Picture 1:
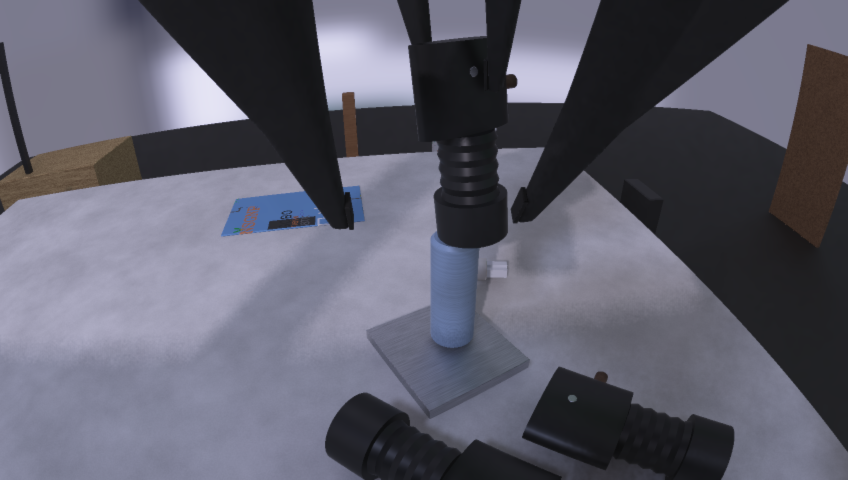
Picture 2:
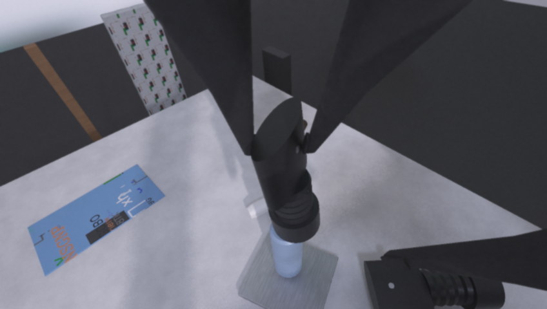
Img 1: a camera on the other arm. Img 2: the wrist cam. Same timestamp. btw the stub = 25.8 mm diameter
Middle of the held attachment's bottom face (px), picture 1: [472, 231]
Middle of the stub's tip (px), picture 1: [455, 236]
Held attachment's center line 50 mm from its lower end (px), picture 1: [466, 136]
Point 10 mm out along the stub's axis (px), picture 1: [455, 218]
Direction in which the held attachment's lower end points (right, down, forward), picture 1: [0.10, 0.88, 0.47]
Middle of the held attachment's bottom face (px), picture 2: [296, 221]
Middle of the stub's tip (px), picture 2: [286, 228]
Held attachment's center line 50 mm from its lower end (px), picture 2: [288, 181]
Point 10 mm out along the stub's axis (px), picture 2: [285, 221]
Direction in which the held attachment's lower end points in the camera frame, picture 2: [0.16, 0.66, 0.73]
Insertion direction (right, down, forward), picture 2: [0.06, 0.68, 0.73]
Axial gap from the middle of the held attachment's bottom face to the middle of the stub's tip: 3.5 mm
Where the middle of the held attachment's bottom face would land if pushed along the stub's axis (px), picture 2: [296, 223]
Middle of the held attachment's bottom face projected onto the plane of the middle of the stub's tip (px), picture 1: [472, 237]

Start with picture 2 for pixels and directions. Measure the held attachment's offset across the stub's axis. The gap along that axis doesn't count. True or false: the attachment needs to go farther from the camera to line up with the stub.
False

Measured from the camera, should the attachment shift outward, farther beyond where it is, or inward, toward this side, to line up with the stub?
Inward

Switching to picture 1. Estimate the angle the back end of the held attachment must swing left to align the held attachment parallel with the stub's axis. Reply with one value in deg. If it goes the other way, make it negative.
-5
